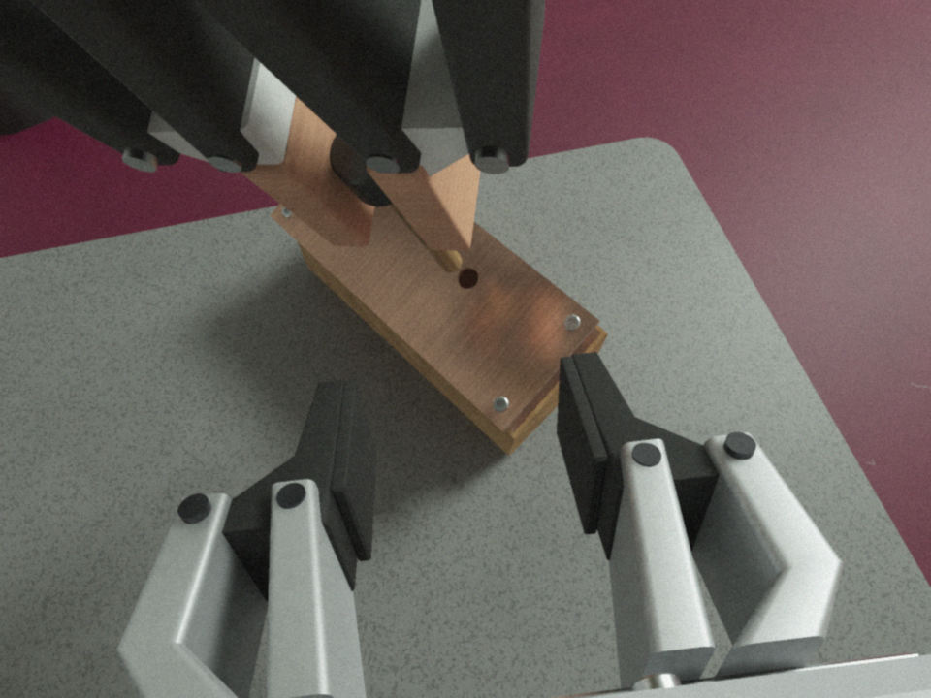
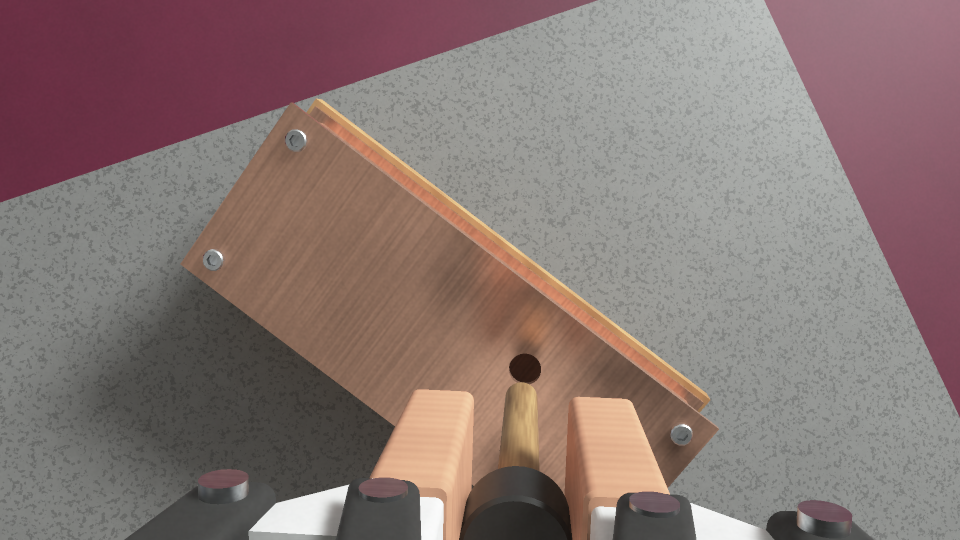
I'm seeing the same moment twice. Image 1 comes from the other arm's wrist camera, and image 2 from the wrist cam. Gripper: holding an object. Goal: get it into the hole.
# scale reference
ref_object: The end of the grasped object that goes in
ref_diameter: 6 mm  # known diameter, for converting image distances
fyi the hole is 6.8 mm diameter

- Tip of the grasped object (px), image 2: (521, 397)
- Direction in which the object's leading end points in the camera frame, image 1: [0.22, 0.18, 0.96]
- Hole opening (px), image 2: (524, 369)
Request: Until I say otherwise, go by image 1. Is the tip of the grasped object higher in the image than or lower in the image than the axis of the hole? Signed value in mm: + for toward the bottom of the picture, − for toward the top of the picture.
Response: 0.6
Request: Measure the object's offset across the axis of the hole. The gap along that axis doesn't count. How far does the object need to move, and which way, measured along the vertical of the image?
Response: 0.6 mm toward the top
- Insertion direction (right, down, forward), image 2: [0.09, -0.15, 0.98]
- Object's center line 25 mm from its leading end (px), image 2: (519, 445)
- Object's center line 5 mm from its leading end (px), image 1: (446, 256)
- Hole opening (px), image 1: (467, 278)
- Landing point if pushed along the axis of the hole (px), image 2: (524, 372)
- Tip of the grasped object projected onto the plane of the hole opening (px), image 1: (467, 280)
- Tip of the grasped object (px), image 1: (451, 262)
